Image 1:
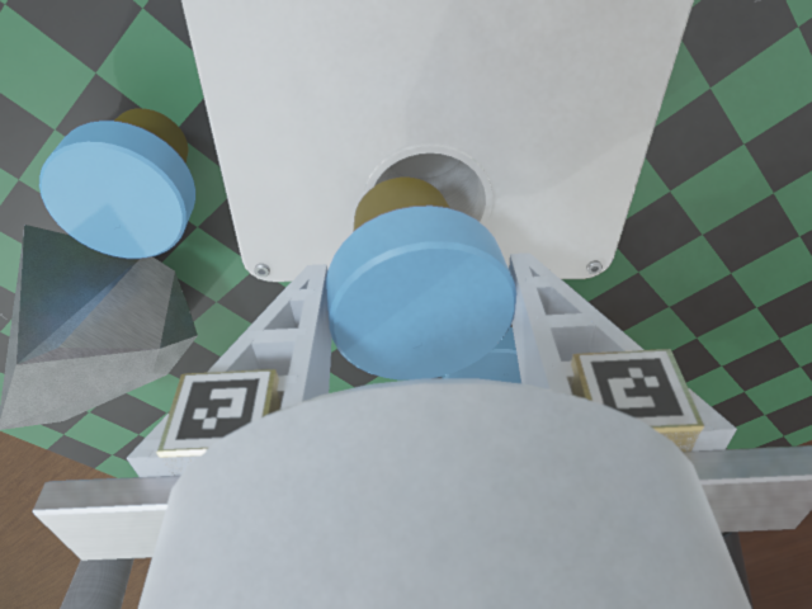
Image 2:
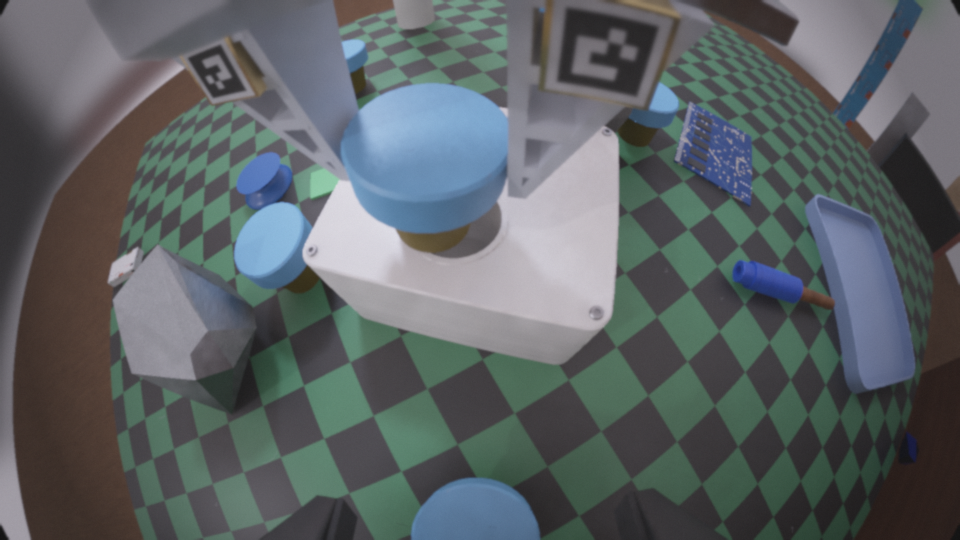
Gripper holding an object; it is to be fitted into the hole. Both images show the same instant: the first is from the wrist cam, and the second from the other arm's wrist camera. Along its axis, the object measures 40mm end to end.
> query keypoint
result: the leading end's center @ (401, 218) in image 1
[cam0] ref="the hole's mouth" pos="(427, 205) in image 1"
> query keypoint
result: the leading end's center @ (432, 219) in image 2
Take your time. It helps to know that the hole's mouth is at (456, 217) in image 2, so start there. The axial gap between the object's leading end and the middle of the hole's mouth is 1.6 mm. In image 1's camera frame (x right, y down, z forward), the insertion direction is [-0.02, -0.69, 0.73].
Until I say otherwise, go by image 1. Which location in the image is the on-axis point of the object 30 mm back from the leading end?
(418, 291)
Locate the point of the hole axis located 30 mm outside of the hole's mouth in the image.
(433, 278)
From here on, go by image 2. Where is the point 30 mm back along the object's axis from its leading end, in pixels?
(428, 156)
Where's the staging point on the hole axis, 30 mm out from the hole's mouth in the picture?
(445, 154)
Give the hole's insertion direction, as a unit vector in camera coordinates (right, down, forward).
[0.04, 0.44, 0.90]
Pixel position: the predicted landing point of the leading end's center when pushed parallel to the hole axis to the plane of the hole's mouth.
(433, 221)
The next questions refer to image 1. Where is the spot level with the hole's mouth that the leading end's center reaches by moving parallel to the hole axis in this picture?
(401, 215)
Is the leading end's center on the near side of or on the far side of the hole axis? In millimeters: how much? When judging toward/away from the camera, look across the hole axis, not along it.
Far side, 3 mm
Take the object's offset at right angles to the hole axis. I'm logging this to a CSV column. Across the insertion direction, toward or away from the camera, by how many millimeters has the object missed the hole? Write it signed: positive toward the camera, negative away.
-3
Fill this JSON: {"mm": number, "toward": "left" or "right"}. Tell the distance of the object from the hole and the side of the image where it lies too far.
{"mm": 7, "toward": "left"}
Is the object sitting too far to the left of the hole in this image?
Yes
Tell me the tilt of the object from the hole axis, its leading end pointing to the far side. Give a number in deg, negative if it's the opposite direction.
0
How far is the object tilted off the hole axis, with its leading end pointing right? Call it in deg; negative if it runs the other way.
-7
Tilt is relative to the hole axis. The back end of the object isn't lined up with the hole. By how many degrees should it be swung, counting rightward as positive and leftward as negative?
-7°
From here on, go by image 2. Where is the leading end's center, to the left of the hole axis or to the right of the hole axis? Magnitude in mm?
Left, 8 mm
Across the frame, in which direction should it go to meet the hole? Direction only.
right
